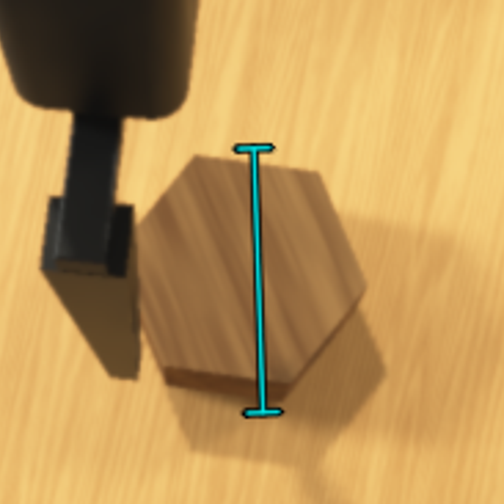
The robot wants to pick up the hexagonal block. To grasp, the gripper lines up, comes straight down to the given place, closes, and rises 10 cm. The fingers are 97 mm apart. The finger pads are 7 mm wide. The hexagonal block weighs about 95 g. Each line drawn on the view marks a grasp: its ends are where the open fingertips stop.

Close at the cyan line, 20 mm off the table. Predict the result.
It's held firmly, and lifts cleanly.
